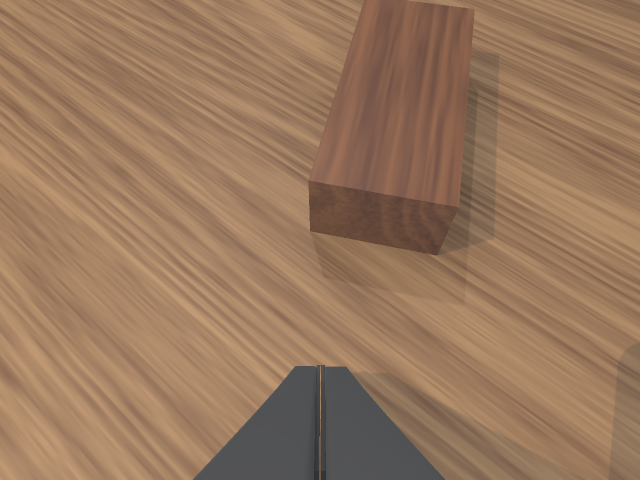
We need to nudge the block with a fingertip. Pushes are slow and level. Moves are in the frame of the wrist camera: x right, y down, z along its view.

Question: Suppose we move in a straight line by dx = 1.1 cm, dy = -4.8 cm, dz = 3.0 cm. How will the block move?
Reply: It slides along with almost no turn.
